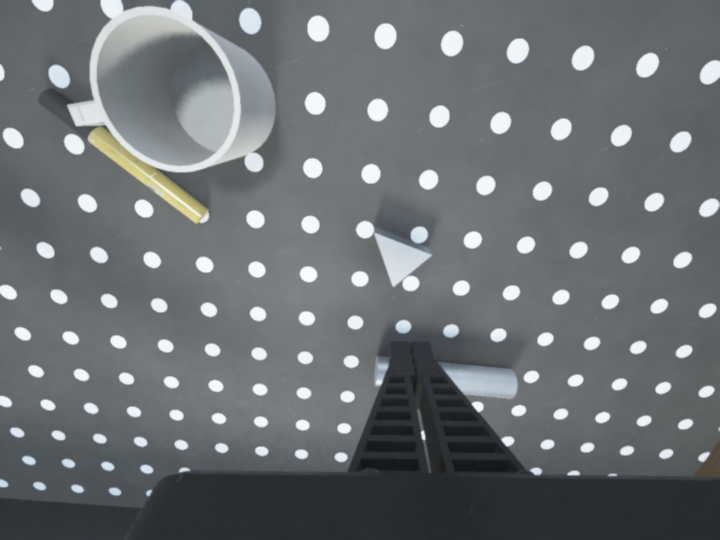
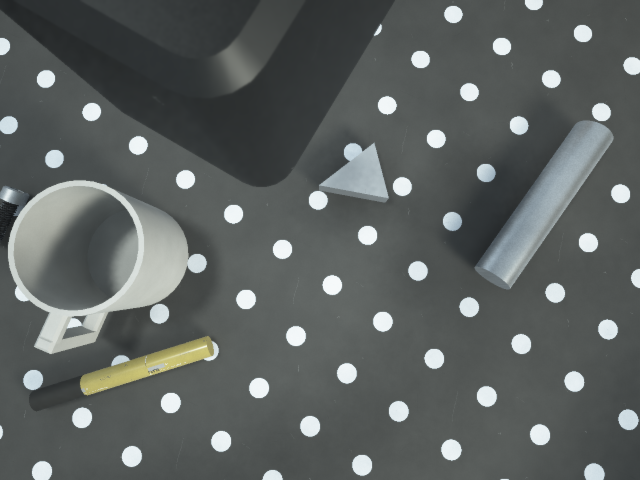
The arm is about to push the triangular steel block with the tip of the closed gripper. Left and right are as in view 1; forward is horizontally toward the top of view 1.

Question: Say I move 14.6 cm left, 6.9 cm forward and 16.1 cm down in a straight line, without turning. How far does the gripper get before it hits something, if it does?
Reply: About 17.5 cm
